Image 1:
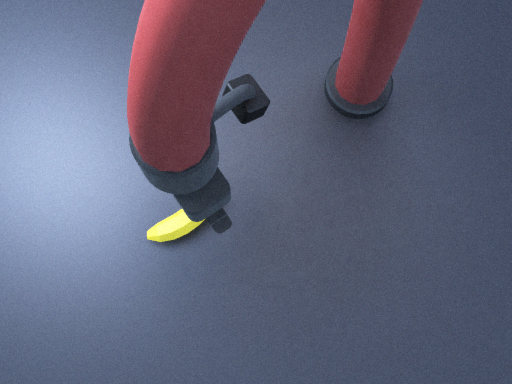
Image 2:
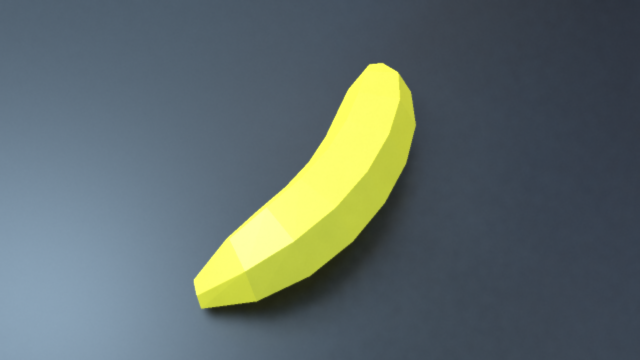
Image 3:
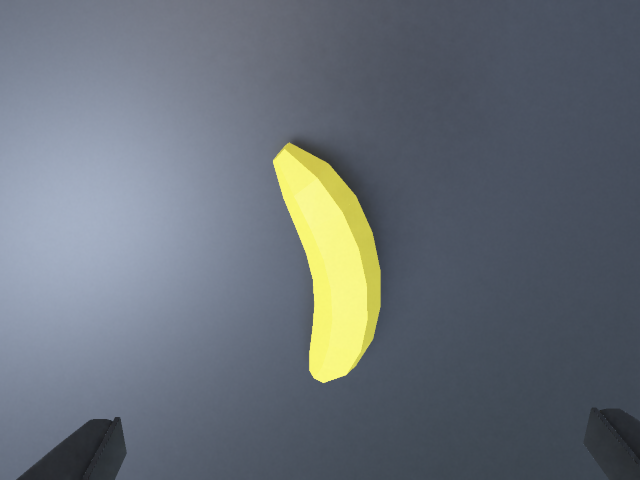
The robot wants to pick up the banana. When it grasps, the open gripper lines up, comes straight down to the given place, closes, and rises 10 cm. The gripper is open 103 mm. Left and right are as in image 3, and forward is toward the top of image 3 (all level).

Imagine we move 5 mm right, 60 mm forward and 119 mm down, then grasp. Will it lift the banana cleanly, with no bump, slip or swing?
No.

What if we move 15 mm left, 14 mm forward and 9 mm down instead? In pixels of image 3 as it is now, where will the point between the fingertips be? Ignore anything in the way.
(289, 353)
